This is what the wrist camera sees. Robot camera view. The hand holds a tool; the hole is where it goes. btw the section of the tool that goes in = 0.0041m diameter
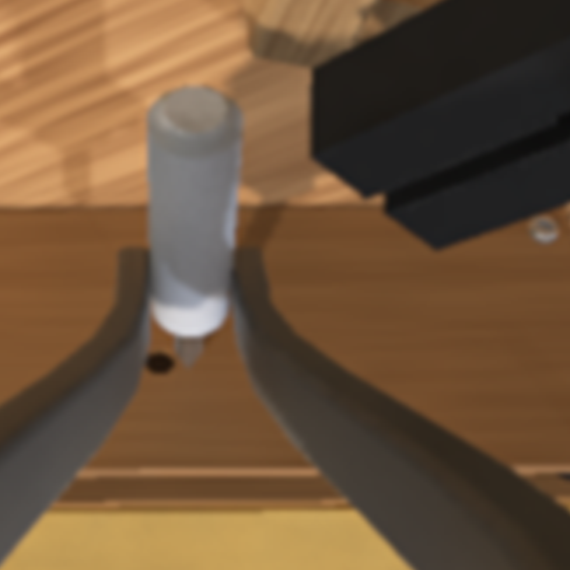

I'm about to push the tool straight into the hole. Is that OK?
No. Shift the tool 4 mm to the left and 2 mm further from the camera. Then guide it straight in.
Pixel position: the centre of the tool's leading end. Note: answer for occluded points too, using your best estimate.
[188, 367]
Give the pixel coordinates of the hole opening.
[159, 361]
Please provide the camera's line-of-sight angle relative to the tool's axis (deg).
29°
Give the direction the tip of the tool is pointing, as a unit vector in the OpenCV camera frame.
[0.00, 0.56, 0.83]
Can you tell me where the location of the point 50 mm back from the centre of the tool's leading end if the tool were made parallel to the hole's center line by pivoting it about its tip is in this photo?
[193, 160]
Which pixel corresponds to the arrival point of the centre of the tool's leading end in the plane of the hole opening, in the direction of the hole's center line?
[188, 369]
